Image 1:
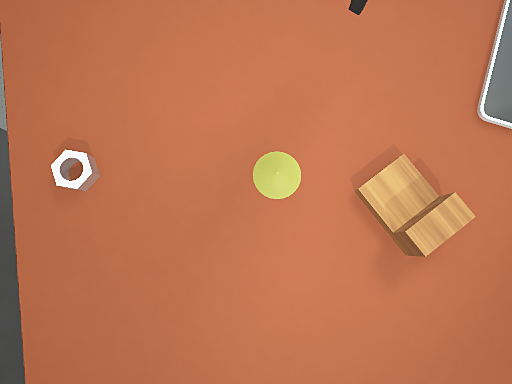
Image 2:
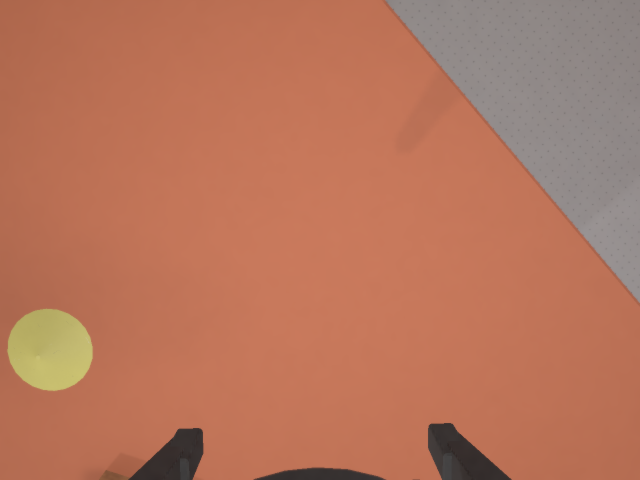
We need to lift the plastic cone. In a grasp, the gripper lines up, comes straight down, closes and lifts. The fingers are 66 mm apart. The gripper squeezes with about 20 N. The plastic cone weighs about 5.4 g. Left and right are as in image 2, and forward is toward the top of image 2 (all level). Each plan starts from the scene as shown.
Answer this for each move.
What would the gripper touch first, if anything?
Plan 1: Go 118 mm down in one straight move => The table
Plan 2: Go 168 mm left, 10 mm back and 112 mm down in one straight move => The plastic cone
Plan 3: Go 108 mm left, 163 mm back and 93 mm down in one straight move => The stepped block
